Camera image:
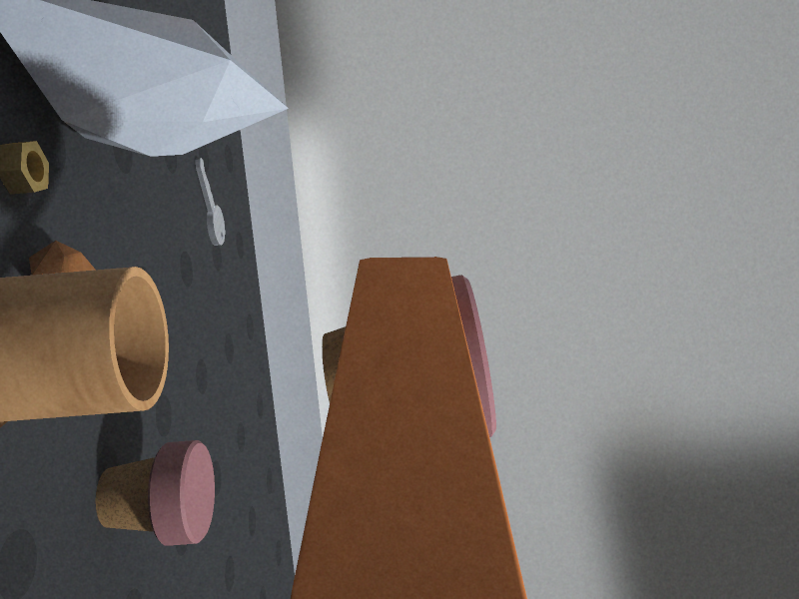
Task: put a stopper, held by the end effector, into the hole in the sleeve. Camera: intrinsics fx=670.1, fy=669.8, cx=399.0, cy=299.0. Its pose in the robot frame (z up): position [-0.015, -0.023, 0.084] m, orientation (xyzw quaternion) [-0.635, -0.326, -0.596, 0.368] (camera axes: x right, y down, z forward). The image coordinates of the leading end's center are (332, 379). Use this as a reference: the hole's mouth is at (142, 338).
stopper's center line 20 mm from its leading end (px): (430, 362)
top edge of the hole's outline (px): (138, 276)
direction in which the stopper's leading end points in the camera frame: [-0.98, 0.17, 0.03]
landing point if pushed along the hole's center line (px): (165, 392)
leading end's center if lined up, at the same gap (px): (321, 324)
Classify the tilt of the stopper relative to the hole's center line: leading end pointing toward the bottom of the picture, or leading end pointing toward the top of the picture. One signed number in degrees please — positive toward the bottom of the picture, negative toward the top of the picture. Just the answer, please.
5
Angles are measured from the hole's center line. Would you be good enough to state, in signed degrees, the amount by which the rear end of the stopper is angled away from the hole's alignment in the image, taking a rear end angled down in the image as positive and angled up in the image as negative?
-5°
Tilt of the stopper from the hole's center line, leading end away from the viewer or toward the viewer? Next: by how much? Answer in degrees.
away, 1°
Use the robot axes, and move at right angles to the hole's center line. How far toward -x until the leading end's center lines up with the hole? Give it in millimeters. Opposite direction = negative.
14.9
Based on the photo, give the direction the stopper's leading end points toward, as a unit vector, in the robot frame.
[0.09, -0.03, -1.00]
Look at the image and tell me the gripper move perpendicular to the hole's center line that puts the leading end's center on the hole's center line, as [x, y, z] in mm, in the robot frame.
[-14.9, -2.1, 0.0]
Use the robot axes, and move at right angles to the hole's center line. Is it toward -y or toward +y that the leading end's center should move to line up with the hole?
-y
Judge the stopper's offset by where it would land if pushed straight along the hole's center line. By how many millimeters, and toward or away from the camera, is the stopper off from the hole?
10.3 mm away from the camera.
